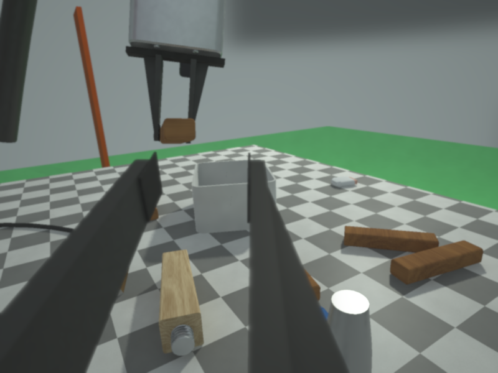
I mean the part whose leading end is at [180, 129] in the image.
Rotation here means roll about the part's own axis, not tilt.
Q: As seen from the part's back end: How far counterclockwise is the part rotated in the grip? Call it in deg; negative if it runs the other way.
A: -5

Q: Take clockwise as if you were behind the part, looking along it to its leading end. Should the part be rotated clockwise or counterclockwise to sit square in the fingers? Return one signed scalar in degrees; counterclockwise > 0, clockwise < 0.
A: 5

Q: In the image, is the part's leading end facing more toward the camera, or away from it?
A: Toward
